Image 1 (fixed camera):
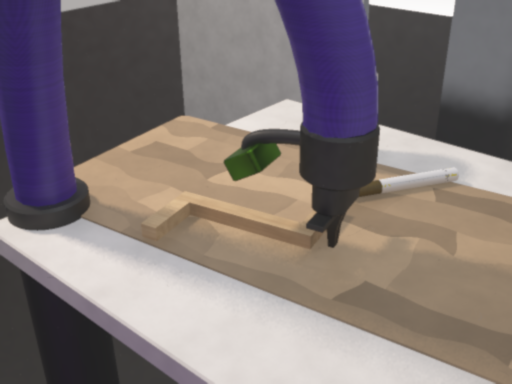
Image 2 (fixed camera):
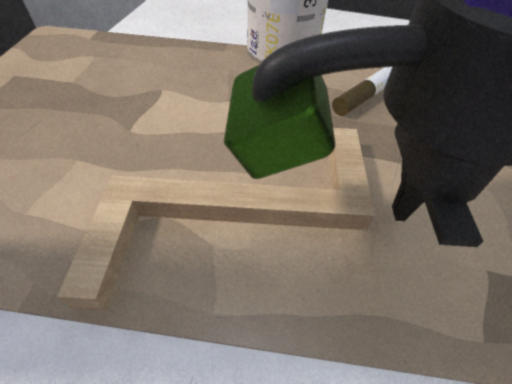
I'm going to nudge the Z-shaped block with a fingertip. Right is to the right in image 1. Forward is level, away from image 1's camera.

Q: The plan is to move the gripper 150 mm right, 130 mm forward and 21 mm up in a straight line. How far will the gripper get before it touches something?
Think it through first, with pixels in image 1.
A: Path of the gripper's tip: (332, 245) to (451, 166)
Height above the table: 5 mm to 26 mm
Nothing is in the way.
Answer: All the way
